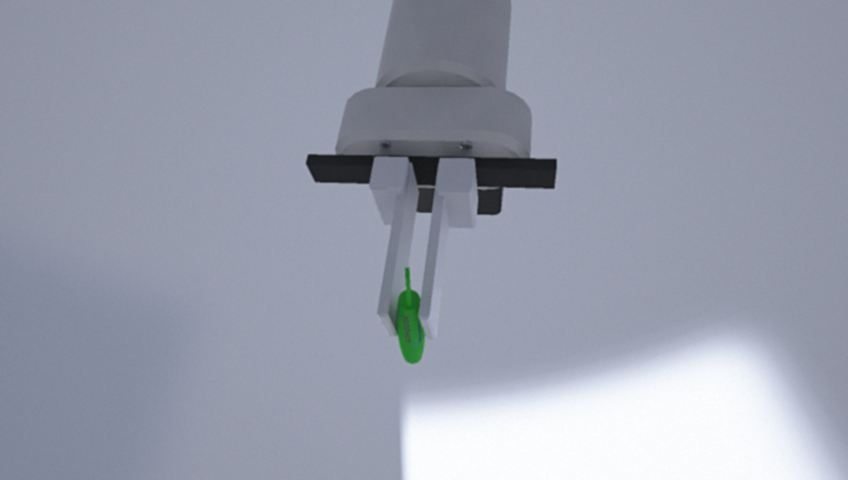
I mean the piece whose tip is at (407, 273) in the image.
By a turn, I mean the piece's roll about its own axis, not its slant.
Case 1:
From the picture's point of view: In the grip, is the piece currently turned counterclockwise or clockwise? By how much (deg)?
counterclockwise, 12 deg
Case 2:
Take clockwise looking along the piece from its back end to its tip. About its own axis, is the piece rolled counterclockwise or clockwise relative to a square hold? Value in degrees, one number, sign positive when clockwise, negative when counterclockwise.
12
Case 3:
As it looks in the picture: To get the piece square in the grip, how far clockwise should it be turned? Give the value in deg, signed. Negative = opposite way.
12
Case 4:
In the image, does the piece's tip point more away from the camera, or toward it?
toward
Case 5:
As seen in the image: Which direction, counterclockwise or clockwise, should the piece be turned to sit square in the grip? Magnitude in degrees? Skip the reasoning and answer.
clockwise, 12 deg
